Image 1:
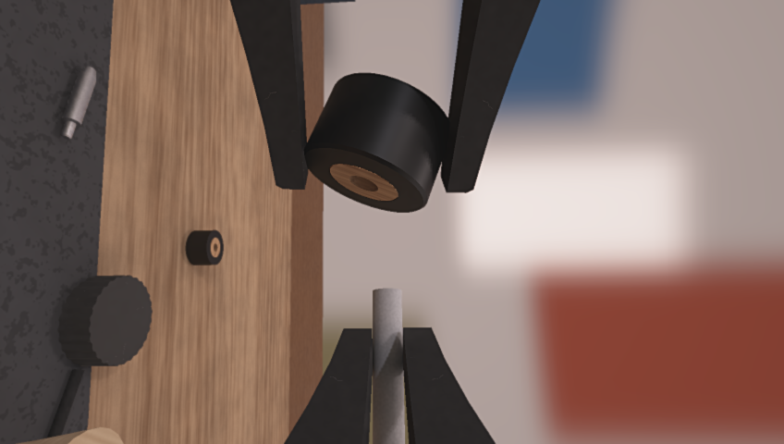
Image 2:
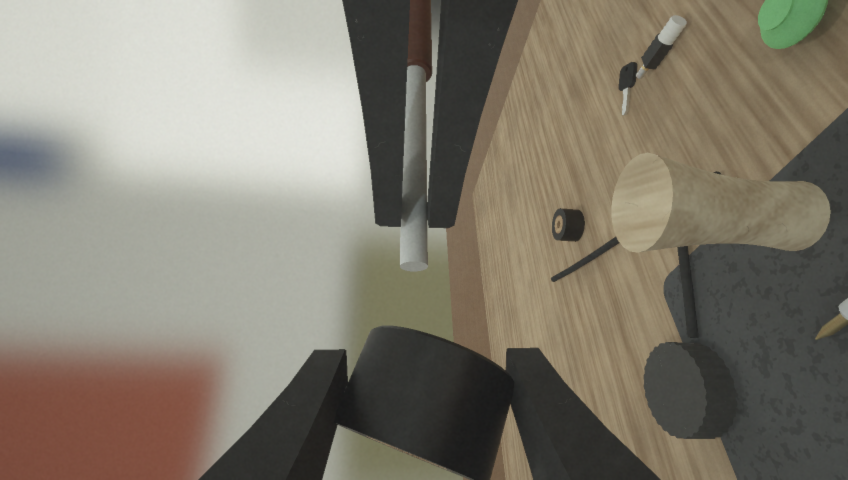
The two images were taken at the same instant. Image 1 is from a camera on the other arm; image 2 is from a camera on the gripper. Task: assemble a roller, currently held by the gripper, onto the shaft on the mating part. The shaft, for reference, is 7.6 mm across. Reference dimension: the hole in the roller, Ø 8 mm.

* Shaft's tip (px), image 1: [386, 290]
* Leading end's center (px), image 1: [363, 183]
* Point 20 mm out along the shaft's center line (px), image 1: [386, 218]
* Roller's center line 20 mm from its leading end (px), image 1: [390, 119]
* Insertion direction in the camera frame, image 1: [0.02, 0.95, -0.32]
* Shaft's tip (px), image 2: [413, 266]
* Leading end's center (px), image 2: [441, 357]
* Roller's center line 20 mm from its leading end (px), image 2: [409, 449]
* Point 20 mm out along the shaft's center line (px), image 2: [413, 341]
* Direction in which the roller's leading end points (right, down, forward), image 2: [0.35, -0.84, 0.43]
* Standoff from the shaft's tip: 25.7 mm
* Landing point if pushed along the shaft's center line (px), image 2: [439, 251]
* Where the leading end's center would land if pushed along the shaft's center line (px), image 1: [362, 283]
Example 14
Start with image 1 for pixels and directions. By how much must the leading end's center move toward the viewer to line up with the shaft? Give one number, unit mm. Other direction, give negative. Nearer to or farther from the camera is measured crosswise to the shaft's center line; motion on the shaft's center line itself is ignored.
-10.5
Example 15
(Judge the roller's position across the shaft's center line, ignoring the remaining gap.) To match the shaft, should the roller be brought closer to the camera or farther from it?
Farther
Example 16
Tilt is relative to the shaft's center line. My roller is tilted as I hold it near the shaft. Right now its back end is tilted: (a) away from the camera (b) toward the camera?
b
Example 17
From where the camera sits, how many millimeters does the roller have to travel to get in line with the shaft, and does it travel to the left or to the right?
6.0 mm, to the right
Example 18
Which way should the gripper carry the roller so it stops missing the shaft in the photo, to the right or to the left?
It should carry it to the right.
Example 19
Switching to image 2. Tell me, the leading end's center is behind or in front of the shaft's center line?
In front
